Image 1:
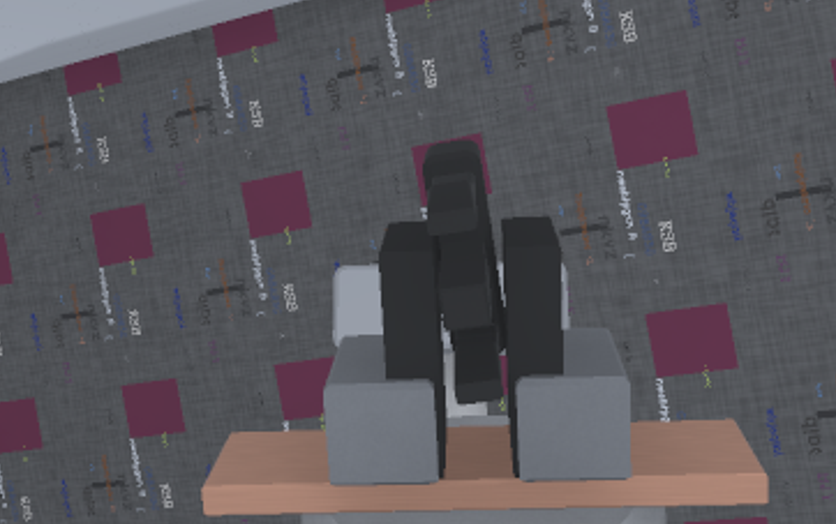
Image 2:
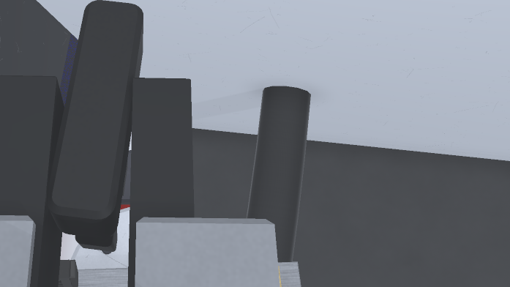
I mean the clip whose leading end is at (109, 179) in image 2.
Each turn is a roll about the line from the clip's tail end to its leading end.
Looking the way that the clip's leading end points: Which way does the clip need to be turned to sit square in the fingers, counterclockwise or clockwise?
counterclockwise
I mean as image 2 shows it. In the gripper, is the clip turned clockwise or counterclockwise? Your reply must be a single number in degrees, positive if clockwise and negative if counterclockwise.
+6.2
